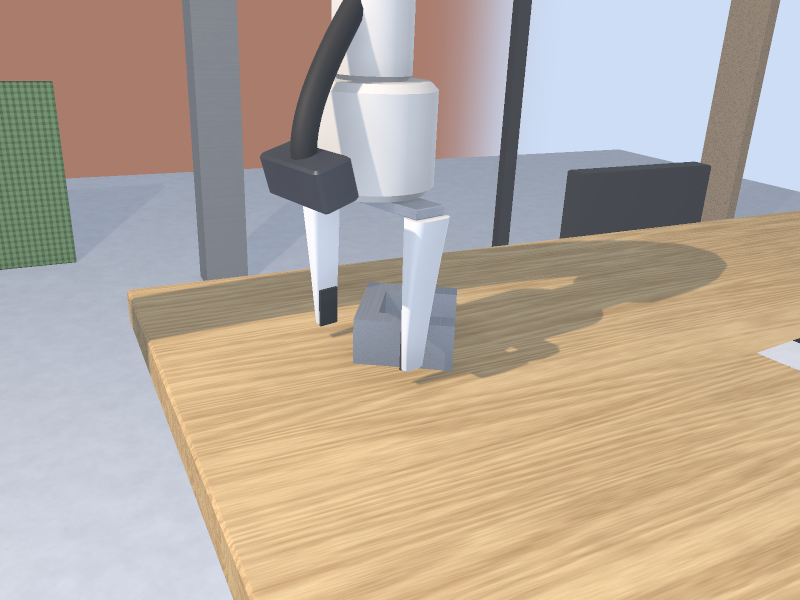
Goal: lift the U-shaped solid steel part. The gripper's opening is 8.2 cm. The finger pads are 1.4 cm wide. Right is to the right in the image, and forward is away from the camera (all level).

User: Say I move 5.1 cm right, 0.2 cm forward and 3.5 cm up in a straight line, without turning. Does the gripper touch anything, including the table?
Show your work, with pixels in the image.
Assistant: Path of the gripper's tip: [366, 344] to [445, 296]
Height above the table: 1.1 cm to 4.6 cm
After 2.2 cm, a finger hits the U-shaped solid steel part at [363, 295].
Answer: Yes.
